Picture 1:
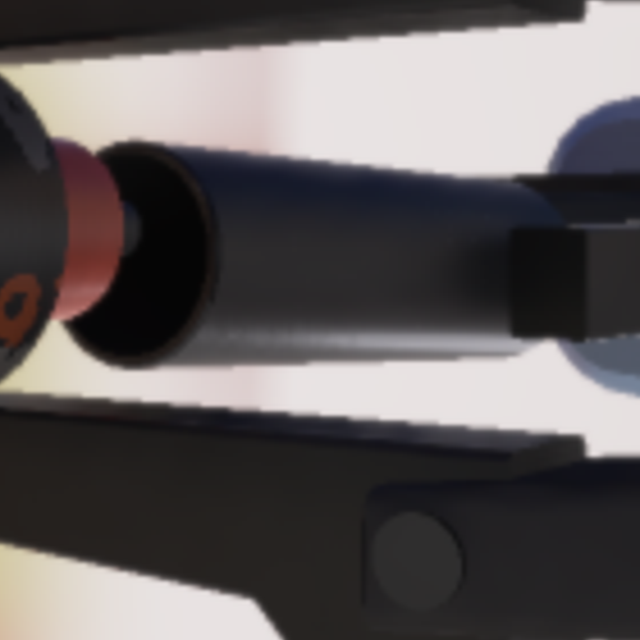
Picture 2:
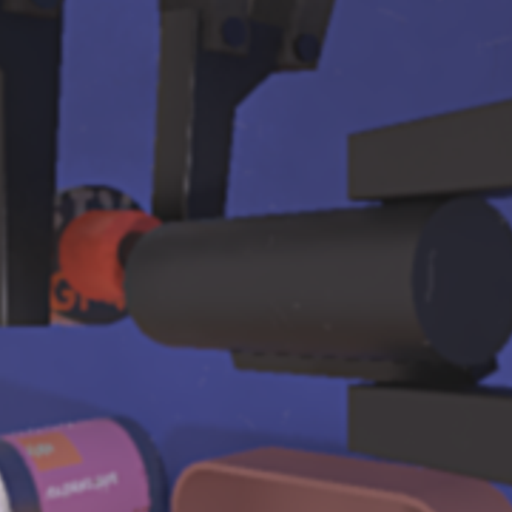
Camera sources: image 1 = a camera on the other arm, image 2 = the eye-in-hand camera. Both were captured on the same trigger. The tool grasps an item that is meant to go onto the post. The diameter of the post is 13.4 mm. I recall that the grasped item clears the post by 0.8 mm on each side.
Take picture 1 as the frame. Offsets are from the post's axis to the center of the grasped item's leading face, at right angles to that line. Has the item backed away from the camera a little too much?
Yes
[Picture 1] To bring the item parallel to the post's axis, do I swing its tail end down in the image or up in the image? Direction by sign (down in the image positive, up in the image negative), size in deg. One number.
-2.1
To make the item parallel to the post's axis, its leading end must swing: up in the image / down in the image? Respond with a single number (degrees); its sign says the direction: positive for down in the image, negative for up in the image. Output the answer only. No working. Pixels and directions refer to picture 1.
2.1
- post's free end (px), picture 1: (117, 228)
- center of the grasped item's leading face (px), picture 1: (126, 254)
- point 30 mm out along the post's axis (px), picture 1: (359, 228)
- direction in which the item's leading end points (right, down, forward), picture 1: [-0.72, -0.04, -0.70]
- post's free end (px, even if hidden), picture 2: (162, 252)
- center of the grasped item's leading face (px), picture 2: (178, 285)
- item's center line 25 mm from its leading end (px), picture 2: (295, 283)
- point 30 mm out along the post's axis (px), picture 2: (305, 245)
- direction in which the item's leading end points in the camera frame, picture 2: [-0.71, 0.01, 0.70]
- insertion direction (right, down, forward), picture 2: [-0.73, 0.01, 0.68]
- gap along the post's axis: 6 mm
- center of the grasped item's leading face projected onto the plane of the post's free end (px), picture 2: (151, 285)
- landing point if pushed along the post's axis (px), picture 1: (67, 255)
